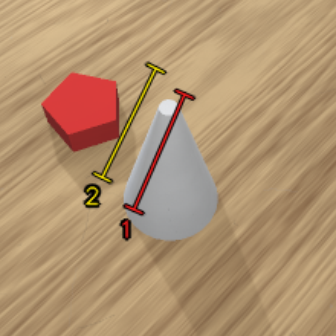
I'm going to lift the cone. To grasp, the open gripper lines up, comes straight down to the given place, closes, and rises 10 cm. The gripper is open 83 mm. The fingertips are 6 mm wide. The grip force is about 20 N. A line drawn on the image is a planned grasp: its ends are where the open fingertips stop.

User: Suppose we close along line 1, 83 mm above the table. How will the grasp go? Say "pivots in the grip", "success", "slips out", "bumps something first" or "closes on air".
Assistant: success
